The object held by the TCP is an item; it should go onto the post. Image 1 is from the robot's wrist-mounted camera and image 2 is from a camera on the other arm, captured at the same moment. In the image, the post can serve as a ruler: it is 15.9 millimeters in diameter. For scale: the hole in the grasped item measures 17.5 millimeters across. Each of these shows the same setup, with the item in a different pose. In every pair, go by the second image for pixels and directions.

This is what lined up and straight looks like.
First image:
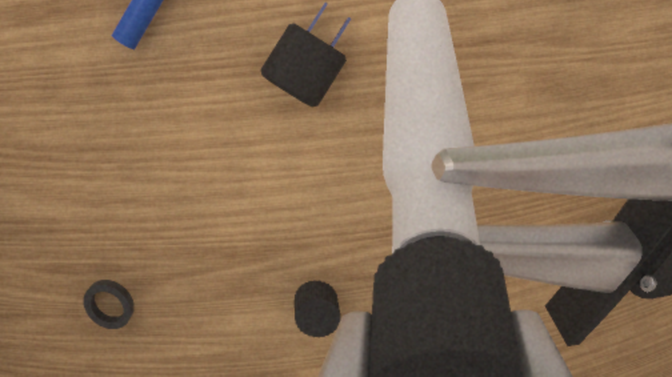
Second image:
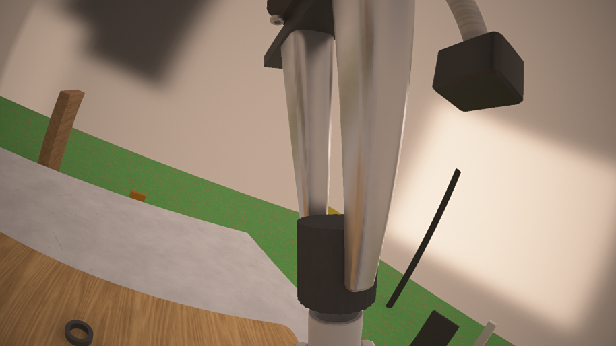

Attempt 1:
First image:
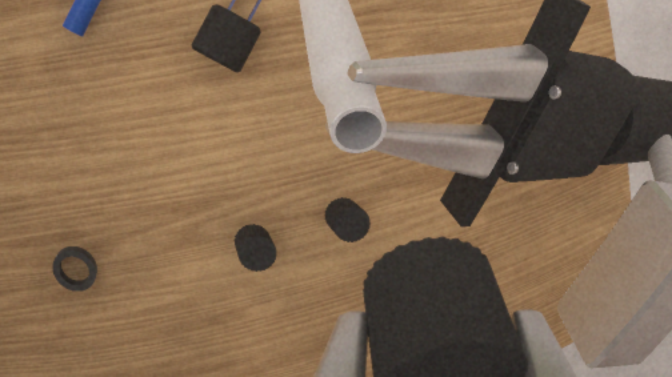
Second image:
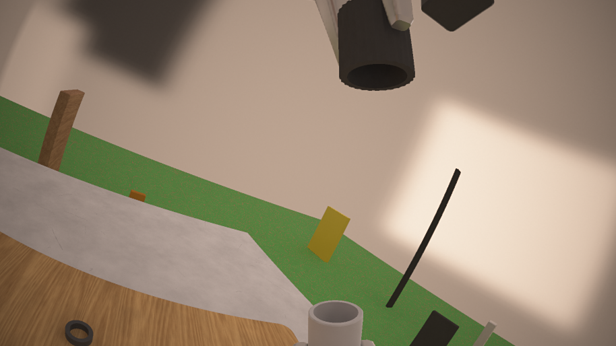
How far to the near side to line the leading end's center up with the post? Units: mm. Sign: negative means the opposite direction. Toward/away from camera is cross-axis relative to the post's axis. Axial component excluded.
6
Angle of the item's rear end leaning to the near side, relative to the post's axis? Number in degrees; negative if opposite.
-6
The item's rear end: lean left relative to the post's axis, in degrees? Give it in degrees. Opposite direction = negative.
0
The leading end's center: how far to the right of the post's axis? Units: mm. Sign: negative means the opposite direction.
11

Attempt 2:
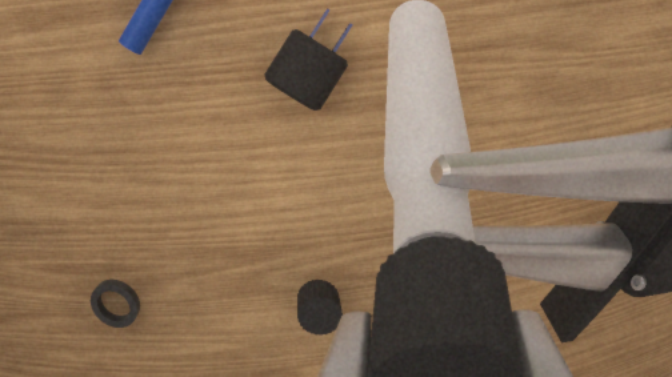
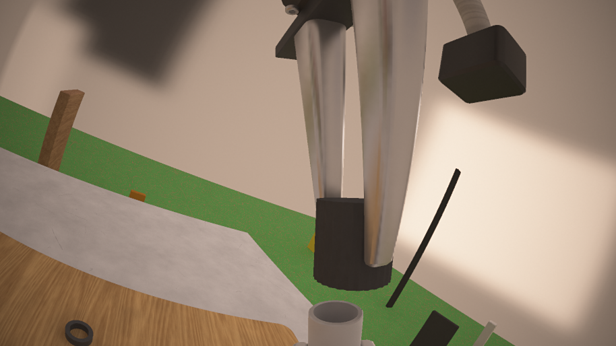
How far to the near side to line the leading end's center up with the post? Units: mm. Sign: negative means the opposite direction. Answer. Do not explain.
2
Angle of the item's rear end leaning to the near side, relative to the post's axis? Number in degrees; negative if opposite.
-3
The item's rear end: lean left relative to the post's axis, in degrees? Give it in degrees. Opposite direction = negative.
-2
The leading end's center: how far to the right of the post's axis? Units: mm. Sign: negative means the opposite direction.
4

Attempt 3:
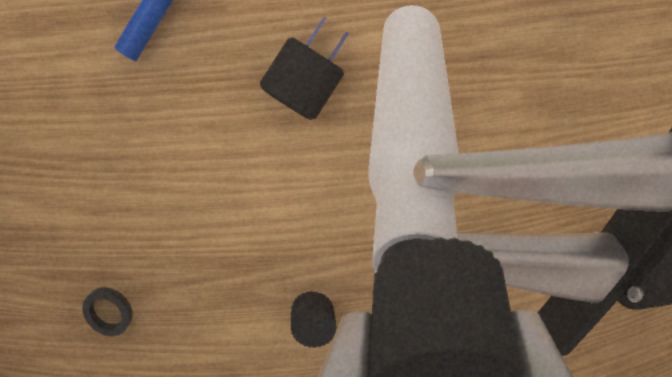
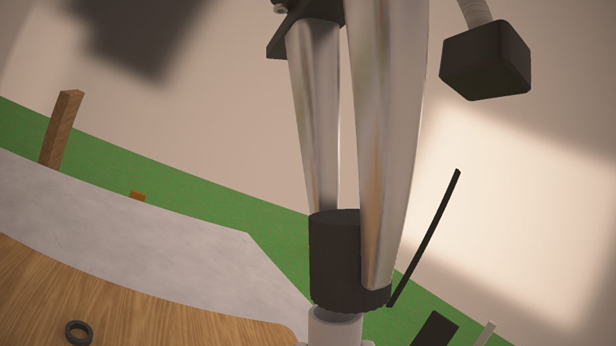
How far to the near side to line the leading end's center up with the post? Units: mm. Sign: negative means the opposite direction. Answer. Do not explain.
-2
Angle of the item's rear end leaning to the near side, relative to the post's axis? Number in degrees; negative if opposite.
2
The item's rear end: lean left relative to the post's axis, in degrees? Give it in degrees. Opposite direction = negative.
1
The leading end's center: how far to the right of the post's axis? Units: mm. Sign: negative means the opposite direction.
4

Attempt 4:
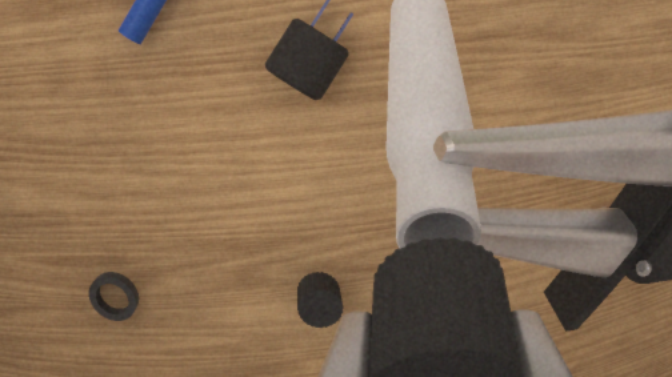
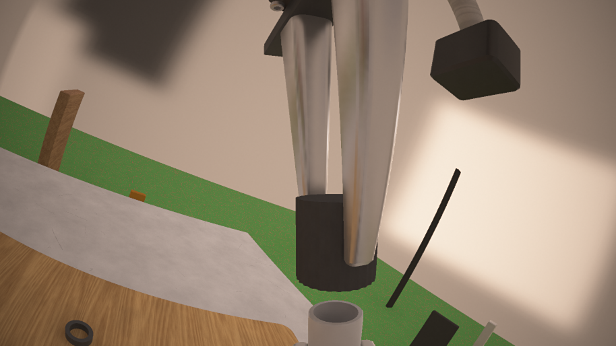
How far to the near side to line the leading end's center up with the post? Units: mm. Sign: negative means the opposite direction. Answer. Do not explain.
1
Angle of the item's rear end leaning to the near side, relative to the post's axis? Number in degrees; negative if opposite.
0
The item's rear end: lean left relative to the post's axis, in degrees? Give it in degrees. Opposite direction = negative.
0
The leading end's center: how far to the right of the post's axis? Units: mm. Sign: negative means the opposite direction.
0
